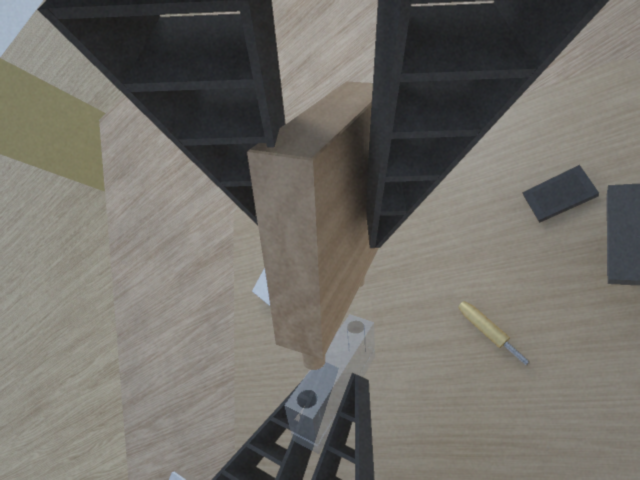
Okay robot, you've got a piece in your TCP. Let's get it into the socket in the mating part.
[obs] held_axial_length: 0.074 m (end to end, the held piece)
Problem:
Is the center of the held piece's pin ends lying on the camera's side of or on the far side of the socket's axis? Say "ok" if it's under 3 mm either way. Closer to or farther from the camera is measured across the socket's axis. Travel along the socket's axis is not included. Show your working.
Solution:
Tip at [336, 318], socket at [333, 359]
Gap along the axis ≈ 27.8 mm
Pushed straight in, it lands at [342, 370]
Its miss has a component of 11.3 px towards the camera
Scale that way ≈ 2.0 px/mm
Offset = 11.3 / 2.0 = 5.6 mm
Answer: camera's side
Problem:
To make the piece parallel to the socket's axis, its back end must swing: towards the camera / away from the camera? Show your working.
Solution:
Tip at [336, 318]
50 mm back along its center line: [334, 194]
If it were straight, that would be at [324, 191]
The difference has a component of 3.2 px towards the camera
At about 1.52 px/mm, that's 3.2 / 1.52 = 2.1 mm
Its back end leans asin(2.1 / 50) = 2° that way, so its tip points away from the camera
Answer: away
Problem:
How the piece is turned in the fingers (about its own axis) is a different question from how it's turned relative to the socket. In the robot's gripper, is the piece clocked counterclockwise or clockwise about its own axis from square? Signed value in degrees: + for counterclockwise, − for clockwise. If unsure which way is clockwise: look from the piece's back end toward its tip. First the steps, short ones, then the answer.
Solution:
Across its tip, its midline runs from [327, 315] to [346, 320]
Square in the fingers, that would run from [327, 318] to [346, 318]
So it's rolled about 22° clockwise
Answer: -22
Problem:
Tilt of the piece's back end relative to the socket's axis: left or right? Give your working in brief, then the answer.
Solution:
Tip at [336, 318]
50 mm back along its center line: [334, 194]
If it were straight, that would be at [324, 191]
The difference has a component of 10.0 px right
At about 3.46 px/mm, that's 10.0 / 3.46 = 2.9 mm
Its back end leans asin(2.9 / 50) = 3° that way, so its tip points left
Answer: right
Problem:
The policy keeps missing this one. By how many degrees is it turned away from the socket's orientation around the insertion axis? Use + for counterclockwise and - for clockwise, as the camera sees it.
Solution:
8°
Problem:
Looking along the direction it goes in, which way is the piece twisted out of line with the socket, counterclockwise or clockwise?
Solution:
It's twisted 8° counterclockwise out of line.
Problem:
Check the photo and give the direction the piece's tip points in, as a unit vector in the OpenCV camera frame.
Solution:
[0.04, 0.82, 0.57]
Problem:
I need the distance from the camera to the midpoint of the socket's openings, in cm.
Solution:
17.0 cm
